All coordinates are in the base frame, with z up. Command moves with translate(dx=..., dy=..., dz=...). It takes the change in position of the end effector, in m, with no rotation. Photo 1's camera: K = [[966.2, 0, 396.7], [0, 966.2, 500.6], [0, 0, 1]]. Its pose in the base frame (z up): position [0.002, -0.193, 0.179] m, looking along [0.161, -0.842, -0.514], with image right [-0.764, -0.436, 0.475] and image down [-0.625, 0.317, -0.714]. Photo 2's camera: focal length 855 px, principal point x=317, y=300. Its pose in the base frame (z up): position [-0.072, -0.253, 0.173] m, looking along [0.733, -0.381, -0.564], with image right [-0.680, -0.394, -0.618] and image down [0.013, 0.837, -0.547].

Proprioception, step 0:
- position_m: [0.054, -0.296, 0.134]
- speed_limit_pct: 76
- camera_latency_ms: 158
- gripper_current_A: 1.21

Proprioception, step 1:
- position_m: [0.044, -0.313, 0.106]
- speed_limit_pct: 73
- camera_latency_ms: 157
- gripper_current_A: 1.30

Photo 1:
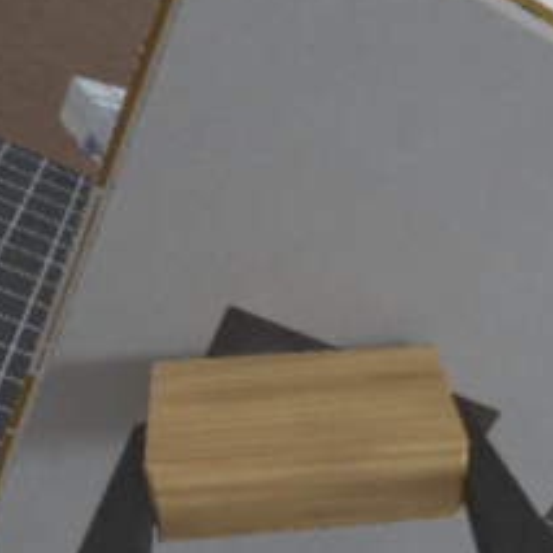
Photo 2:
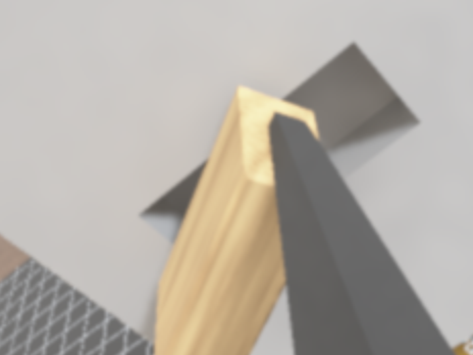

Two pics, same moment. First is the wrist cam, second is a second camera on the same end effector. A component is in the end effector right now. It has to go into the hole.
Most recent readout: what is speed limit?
73%

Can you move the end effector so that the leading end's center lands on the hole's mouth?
translate(dx=-0.007, dy=-0.007, dz=-0.002)
